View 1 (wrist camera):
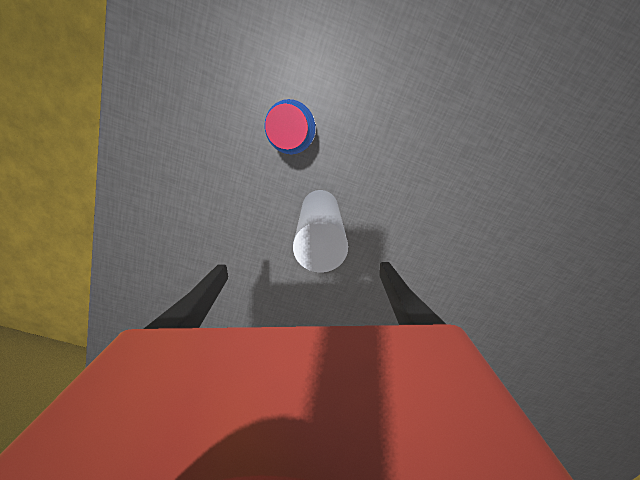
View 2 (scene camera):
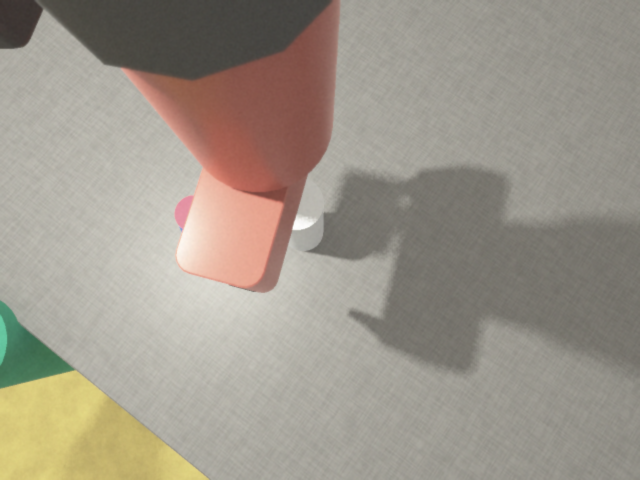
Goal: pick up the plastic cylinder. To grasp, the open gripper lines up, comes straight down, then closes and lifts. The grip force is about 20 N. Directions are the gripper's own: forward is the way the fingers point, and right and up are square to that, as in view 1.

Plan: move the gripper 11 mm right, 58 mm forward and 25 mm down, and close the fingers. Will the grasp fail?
Yes.

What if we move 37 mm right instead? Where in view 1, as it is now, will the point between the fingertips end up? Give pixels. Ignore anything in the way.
(369, 269)

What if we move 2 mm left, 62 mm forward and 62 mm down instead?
(308, 299)

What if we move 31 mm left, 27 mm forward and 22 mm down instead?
(262, 281)

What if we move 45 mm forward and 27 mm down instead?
(308, 273)
